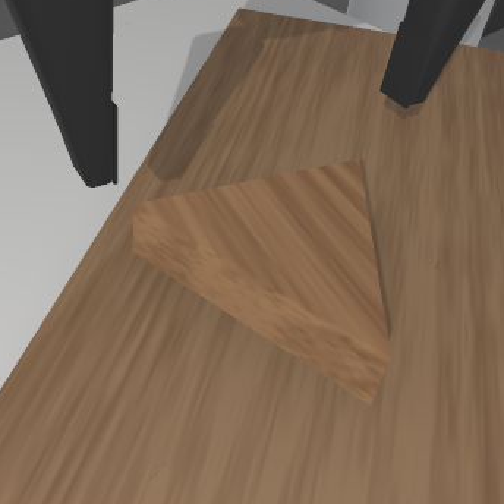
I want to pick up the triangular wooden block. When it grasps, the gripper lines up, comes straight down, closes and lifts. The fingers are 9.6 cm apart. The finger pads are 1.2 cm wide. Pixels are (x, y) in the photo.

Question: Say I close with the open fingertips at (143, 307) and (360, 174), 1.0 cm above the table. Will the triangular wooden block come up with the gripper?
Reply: Yes.
